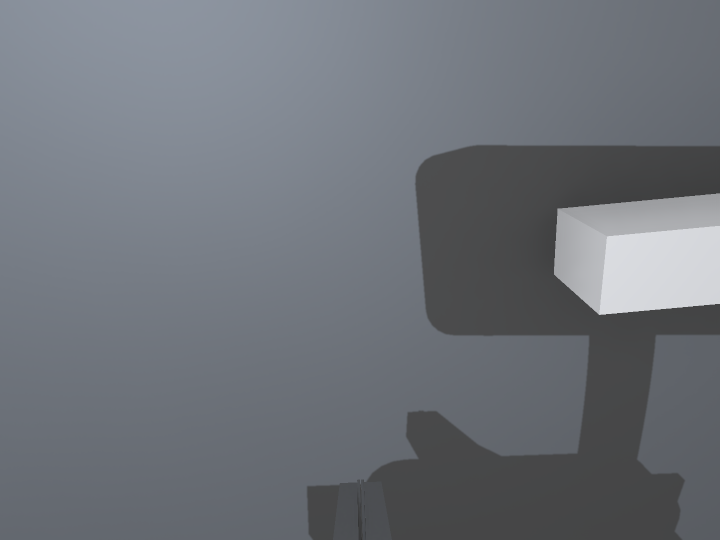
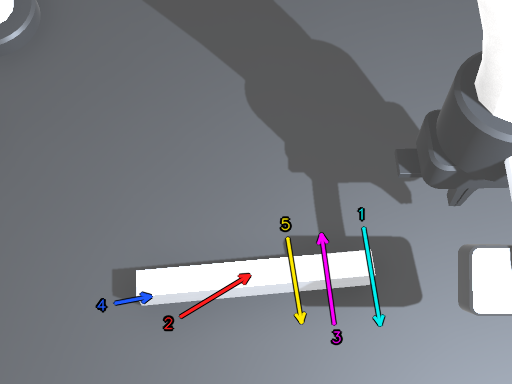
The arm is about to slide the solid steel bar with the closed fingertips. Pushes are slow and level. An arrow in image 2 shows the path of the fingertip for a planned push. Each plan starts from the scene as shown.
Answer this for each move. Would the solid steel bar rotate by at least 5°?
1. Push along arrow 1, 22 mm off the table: Yes.
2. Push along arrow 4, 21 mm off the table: No.
